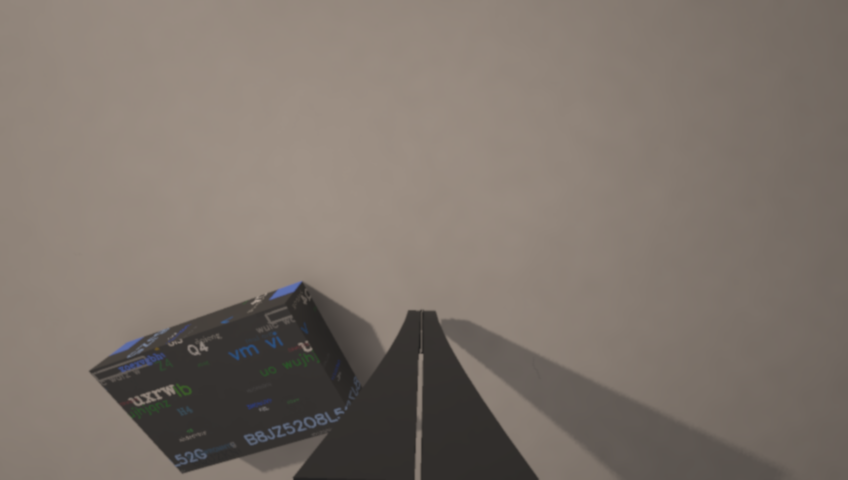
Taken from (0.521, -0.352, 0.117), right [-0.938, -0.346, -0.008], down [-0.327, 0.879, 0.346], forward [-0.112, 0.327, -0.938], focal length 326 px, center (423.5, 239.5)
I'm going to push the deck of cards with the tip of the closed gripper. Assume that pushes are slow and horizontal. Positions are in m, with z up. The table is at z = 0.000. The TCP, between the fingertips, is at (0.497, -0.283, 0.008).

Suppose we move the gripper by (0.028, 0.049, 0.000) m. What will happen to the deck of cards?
It slides, and turns clockwise by about 15° (seen from above).
